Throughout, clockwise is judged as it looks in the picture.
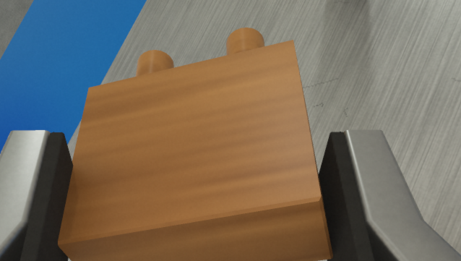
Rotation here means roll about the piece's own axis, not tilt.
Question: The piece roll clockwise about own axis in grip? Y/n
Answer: No
